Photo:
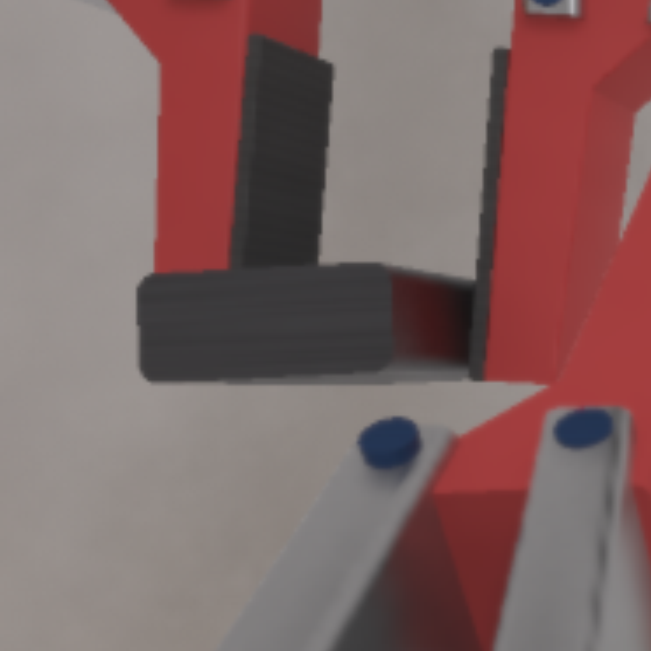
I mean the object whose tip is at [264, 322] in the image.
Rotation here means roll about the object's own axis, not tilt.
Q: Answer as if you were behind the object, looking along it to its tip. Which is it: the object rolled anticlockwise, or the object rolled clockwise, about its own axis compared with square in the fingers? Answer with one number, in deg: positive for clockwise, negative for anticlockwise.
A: 6

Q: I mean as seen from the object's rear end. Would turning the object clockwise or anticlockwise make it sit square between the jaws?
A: anticlockwise

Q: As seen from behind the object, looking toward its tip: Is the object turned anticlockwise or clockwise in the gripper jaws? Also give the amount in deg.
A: clockwise, 6 degrees
